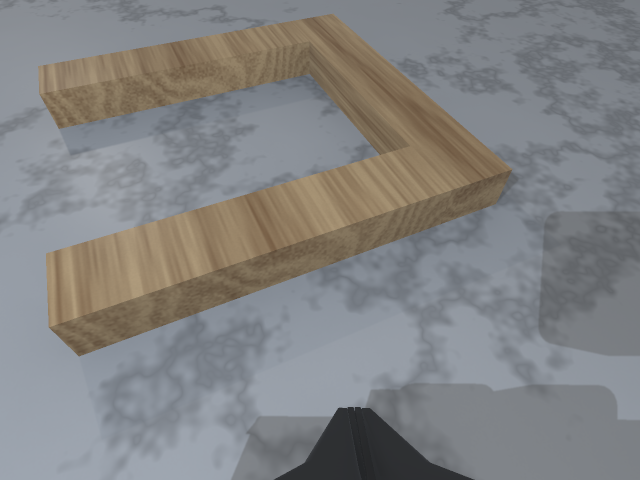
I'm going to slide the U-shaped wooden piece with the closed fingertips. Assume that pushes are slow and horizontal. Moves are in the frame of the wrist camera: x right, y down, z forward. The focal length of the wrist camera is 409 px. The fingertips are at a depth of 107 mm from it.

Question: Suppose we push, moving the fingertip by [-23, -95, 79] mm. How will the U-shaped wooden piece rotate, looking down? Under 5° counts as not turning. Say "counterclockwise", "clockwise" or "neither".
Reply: neither

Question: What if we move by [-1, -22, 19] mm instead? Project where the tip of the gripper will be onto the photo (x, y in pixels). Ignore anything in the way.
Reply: [346, 326]

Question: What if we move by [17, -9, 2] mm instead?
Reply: [418, 390]
